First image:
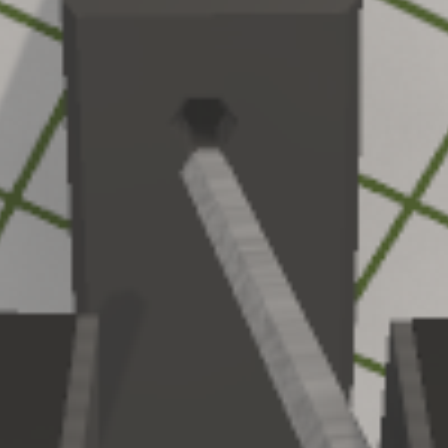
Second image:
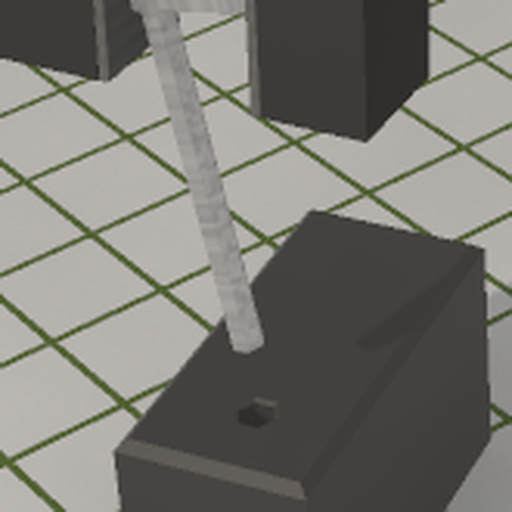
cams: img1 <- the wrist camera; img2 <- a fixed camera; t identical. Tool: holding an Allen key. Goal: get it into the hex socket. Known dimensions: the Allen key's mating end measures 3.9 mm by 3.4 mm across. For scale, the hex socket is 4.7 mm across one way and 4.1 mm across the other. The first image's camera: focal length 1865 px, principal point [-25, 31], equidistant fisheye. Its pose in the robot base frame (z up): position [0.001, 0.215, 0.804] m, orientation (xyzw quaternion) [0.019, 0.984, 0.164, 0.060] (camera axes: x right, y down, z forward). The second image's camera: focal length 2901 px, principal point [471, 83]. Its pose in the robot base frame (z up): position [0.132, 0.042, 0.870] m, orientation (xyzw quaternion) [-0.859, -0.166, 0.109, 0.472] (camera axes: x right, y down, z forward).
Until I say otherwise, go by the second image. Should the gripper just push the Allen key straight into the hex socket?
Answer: Not yet. Tilt the Allen key's rear end 8.8° to the right and 7.4° nearer to the camera, pivoting on its tip. Then push it straight in.
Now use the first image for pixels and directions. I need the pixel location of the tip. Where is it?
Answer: [205, 169]
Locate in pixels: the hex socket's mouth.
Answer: [203, 124]
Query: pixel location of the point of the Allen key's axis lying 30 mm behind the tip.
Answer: [298, 367]
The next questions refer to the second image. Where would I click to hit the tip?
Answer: [248, 344]
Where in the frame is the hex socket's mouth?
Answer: [256, 412]
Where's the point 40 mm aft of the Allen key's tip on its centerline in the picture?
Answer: [163, 30]
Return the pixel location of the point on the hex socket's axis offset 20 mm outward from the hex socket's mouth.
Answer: [243, 271]
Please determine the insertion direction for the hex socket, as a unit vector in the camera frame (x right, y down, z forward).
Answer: [0.03, 0.85, 0.53]
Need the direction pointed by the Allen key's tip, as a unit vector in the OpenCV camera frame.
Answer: [0.20, 0.88, 0.42]
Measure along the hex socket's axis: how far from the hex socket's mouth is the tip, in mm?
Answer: 9.8 mm
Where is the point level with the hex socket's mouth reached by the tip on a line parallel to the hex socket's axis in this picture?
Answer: [254, 412]
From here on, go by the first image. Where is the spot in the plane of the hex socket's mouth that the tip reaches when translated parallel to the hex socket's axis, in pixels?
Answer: [205, 122]
